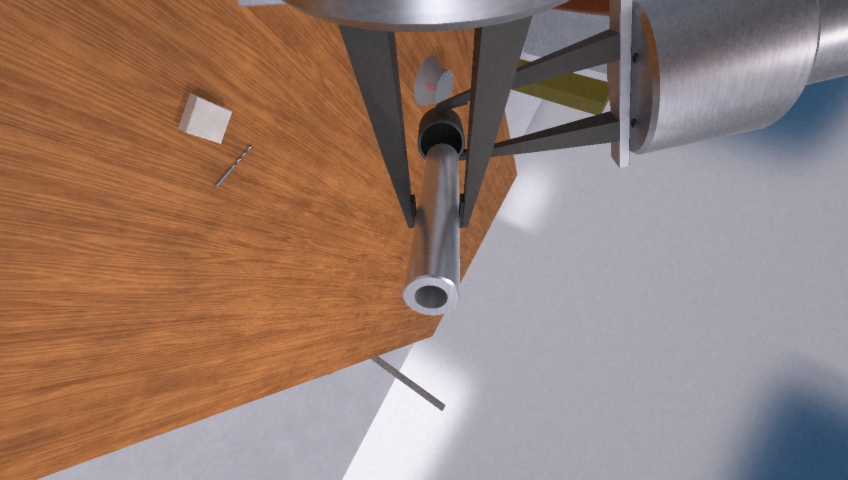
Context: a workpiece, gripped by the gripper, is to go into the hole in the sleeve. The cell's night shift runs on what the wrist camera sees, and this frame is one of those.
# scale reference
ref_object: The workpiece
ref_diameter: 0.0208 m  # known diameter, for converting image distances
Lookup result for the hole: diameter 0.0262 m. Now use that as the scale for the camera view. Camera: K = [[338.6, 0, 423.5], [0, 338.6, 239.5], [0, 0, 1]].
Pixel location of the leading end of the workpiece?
(442, 159)
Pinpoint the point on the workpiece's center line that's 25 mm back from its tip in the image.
(440, 177)
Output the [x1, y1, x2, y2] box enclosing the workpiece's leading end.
[425, 143, 458, 174]
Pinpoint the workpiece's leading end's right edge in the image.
(458, 158)
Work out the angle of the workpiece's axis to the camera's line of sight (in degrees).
24.1
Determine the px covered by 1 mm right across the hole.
1.6
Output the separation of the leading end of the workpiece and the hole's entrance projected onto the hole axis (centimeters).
0.48
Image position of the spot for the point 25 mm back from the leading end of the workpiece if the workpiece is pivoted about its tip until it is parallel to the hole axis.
(442, 177)
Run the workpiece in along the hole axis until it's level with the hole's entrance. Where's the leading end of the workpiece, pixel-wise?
(441, 156)
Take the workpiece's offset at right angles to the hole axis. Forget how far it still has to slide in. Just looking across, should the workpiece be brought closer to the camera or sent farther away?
closer
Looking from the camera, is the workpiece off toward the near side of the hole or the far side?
Far side
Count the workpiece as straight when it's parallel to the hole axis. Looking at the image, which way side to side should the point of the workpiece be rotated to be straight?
Left
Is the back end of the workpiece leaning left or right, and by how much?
Left, 3.1°
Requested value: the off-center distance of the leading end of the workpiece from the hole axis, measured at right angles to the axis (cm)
0.84
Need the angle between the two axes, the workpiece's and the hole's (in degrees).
3.1
